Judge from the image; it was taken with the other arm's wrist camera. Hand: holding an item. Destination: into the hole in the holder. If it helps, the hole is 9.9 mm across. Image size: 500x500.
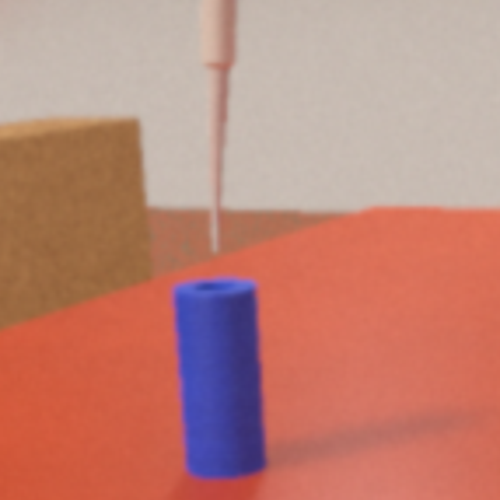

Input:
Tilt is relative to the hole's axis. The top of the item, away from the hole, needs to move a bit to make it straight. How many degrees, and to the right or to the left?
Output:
5° to the left
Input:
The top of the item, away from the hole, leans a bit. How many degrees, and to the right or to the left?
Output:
5° to the right
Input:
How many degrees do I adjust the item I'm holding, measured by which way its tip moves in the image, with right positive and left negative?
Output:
5°
